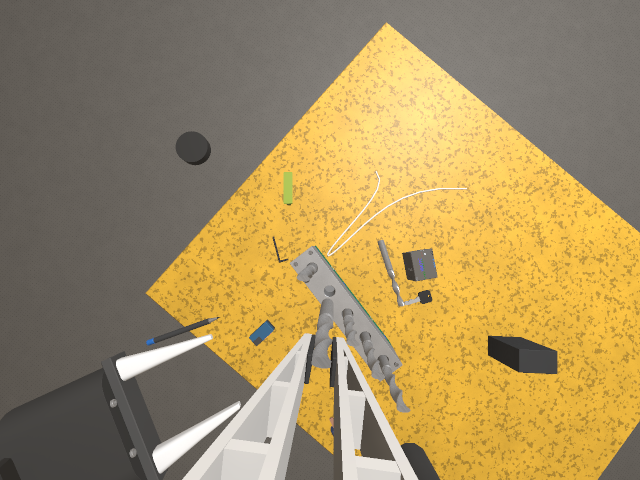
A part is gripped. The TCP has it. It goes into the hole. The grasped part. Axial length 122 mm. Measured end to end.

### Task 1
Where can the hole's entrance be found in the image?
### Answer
(329, 291)
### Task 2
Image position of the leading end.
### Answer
(327, 304)
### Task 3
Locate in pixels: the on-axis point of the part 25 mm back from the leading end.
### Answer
(326, 311)
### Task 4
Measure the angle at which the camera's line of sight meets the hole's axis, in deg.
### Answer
10
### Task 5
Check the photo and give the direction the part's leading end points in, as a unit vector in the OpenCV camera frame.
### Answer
[0.04, 0.00, 1.00]
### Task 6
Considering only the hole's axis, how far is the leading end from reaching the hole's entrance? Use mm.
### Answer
Unclear from nearly end-on: about 43 to 76 mm. A look from the side would help.
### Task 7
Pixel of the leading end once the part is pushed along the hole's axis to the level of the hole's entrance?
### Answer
(328, 291)
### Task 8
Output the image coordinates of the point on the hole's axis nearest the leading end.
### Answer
(328, 304)
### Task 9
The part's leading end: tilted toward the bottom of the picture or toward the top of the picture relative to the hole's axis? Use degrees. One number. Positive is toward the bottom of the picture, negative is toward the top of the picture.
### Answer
0
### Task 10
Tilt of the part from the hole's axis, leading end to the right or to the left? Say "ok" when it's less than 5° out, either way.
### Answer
ok
